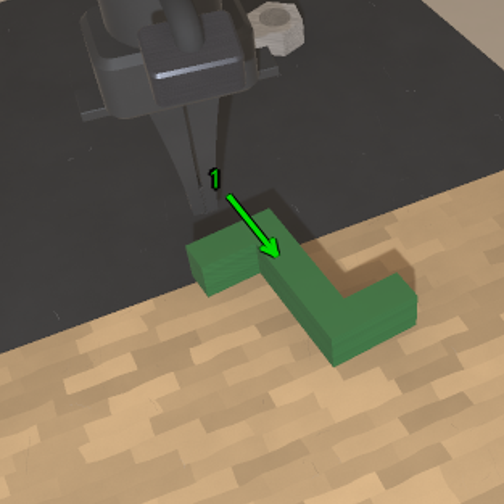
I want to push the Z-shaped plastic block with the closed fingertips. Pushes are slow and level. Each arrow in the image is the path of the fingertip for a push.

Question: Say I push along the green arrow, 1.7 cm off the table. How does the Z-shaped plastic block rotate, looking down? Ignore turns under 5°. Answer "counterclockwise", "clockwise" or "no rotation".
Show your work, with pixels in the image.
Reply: The push goes from (229, 196) to (275, 254).
In the image, it goes mostly down.
The center of mass is at (300, 285). Projected to the push's height, it's at (299, 281).
The push's line passes through the center of mass.
Pushing down, through the center of mass, slides it with almost no turn.
Answer: no rotation
